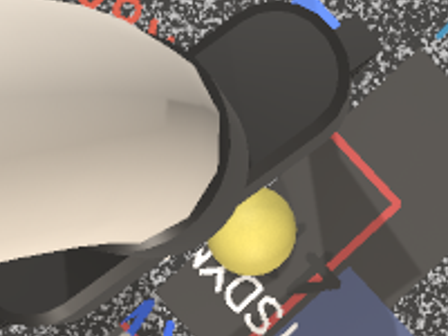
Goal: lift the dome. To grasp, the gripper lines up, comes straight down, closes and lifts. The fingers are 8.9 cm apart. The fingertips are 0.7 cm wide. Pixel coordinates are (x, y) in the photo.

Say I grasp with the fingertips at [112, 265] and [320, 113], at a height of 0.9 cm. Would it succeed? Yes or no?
No
